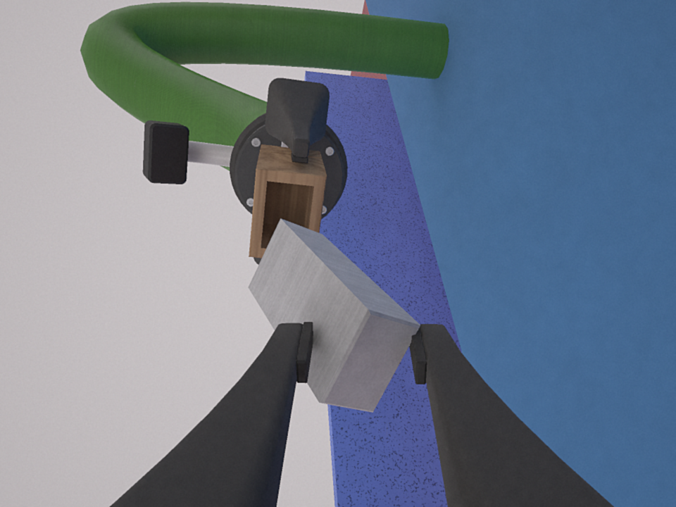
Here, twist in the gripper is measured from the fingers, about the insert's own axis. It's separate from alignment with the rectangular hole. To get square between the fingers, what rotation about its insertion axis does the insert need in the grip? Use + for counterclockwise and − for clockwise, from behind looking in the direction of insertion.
30°

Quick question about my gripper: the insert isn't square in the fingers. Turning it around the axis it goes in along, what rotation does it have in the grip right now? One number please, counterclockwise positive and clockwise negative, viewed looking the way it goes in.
-30°

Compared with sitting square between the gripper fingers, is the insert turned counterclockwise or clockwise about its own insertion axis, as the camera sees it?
Clockwise

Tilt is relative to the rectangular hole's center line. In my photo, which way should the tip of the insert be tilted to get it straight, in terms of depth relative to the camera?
Away from the camera

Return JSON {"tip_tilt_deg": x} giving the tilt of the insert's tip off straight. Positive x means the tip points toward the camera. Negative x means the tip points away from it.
{"tip_tilt_deg": 2}

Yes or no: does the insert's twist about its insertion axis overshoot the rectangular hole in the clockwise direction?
Yes

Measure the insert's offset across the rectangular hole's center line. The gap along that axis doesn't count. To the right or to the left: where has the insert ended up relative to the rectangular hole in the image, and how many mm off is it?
To the left, 0.7 mm

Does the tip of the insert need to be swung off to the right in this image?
Yes.

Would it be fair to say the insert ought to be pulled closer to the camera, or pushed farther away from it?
pulled

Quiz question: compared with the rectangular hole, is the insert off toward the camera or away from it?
Away from it

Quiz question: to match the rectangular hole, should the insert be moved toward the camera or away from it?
Toward it
